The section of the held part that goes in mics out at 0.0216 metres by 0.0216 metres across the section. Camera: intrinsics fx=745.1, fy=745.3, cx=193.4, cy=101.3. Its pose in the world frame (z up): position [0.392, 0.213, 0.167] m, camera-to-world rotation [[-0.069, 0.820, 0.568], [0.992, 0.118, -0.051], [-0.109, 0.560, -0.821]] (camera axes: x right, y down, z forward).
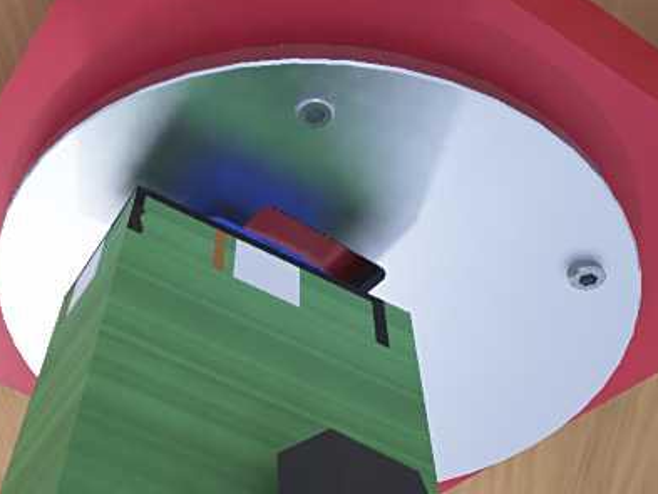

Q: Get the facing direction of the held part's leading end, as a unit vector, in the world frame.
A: [0.00, 0.00, -1.00]

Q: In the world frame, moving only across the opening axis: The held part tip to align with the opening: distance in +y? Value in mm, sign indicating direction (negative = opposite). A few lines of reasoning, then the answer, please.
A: Move right ≈ 7.7 mm, along [-0.09, 1.00, 0.00]
Move away from the camera ≈ 4.8 mm, along [1.00, 0.09, 0.00]
y: 7.7 × 1.0 + 4.8 × 0.09 = 8.1 mm
Answer: 8.1

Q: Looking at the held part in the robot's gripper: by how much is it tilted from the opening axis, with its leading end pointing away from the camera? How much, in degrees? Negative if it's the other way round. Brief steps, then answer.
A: Leading end at x=235, y=266
30 mm back along its center line: x=219, y=447
If it were straight, that would be at x=219, y=448
The difference has a component of 0.3 px toward the camera
At about 4.62 px/mm, that's 0.3 / 4.62 = 0.1 mm
Its tail end leans asin(0.1 / 30) = 0° that way
Answer: 0

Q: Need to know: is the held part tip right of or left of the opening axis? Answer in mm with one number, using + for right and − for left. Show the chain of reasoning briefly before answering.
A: Leading end at x=235, y=266, opening at x=283, y=281
Gap along the axis ≈ 2.1 mm
Pushed straight in, it lands at x=236, y=256
Its miss has a component of 48.4 px left
Scale that way ≈ 6.31 px/mm
Offset = 48.4 / 6.31 = 7.7 mm
Answer: -7.7

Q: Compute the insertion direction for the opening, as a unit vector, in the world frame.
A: [0.00, 0.00, -1.00]

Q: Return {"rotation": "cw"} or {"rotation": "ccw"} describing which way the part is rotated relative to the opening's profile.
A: {"rotation": "ccw"}

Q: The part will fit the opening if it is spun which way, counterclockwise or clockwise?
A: clockwise

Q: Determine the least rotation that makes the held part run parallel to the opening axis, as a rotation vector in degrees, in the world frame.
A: [0, 0, 0]

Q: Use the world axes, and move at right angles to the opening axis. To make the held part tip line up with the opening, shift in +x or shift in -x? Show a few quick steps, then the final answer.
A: Move right ≈ 7.7 mm, along [-0.09, 1.00, 0.00]
Move away from the camera ≈ 4.8 mm, along [1.00, 0.09, 0.00]
x: 7.7 × -0.09 + 4.8 × 1.0 = 4.1 mm
Answer: +x

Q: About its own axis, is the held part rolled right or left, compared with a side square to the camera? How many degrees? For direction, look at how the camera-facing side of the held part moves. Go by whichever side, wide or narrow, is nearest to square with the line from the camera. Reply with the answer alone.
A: Right, 26 deg

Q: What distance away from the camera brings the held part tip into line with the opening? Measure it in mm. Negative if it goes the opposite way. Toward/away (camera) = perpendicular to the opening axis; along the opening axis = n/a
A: 4.8
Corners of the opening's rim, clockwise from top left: x=266, y=208, x=383, y=273, x=298, y=344, x=189, y=288
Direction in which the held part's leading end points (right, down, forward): [0.11, -0.56, 0.82]
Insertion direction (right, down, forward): [0.11, -0.56, 0.82]
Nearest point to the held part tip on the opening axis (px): x=283, y=291
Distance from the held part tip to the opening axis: 9.0 mm
